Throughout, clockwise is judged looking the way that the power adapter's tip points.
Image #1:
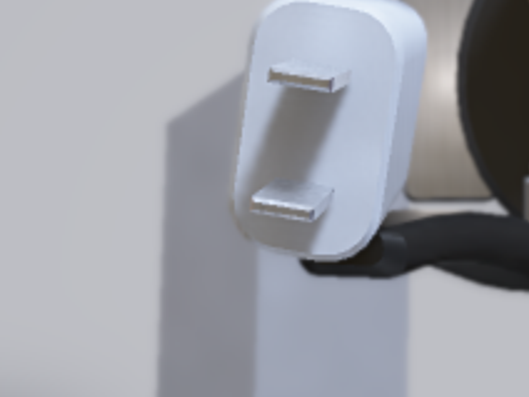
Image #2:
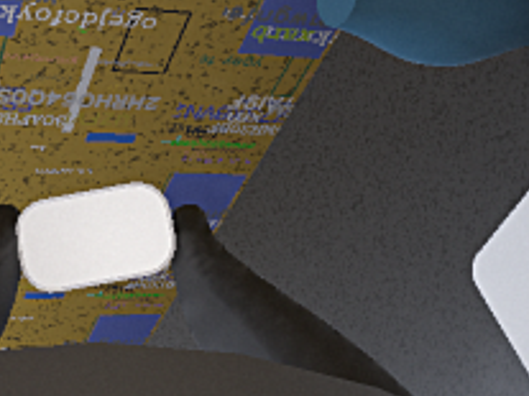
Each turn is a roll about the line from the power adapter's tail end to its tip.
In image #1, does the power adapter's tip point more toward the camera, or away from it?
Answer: Toward
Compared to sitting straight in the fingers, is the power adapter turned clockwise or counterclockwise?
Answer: Counterclockwise
